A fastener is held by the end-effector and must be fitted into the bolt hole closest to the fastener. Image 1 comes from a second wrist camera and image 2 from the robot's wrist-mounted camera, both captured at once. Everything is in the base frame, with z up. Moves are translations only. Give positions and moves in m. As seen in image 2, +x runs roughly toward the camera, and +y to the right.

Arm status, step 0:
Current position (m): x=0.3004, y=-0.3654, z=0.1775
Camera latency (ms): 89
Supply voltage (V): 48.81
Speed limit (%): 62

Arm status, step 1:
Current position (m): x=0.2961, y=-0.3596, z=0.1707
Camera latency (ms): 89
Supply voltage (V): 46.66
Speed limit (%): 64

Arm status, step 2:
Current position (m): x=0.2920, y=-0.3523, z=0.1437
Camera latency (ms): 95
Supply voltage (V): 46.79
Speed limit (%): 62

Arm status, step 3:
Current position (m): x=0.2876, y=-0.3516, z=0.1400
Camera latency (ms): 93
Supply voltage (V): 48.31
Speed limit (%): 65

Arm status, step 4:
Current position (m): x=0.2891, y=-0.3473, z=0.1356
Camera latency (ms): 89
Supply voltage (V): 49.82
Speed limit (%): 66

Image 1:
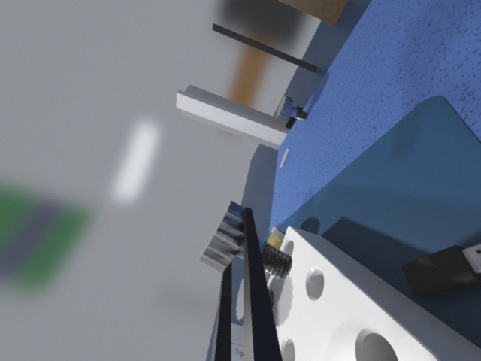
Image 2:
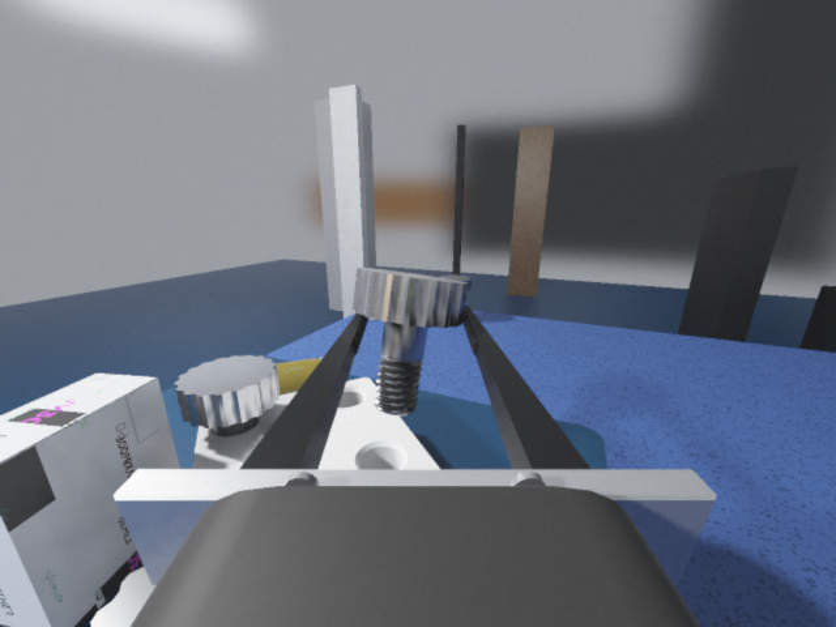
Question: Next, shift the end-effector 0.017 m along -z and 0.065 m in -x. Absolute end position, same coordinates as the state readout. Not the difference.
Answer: x=0.2241, y=-0.3473, z=0.1186

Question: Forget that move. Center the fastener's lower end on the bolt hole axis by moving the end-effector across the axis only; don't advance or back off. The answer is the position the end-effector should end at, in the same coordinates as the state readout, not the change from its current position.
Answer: x=0.2886, y=-0.3543, z=0.1356

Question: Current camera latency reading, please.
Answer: 89 ms
